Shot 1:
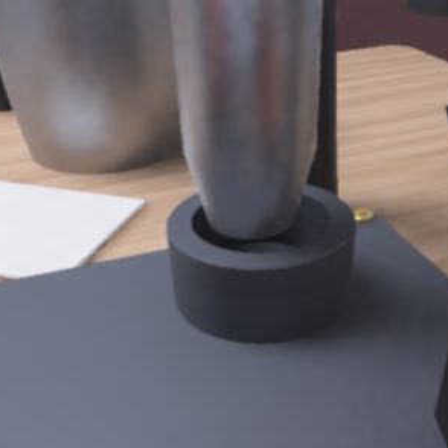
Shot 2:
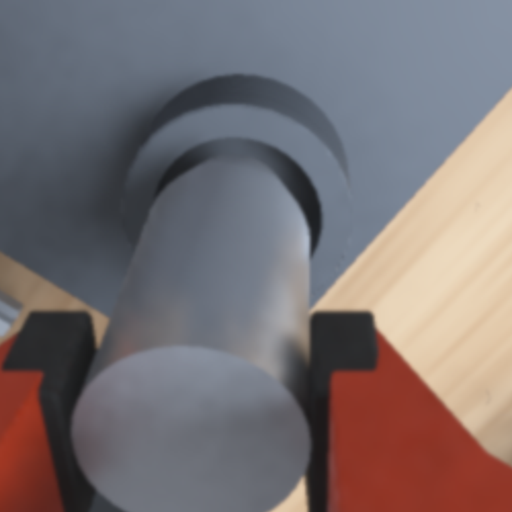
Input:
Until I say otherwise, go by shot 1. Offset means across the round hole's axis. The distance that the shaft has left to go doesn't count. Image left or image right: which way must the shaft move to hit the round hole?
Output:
Image right

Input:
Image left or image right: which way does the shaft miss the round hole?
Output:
Image left

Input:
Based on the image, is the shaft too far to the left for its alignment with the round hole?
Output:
Yes

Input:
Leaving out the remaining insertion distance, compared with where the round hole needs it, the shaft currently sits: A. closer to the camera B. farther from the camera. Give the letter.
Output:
A

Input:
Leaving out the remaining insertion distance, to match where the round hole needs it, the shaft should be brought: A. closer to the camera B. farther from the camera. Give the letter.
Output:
B

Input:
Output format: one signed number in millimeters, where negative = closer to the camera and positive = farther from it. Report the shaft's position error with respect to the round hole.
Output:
-3.3
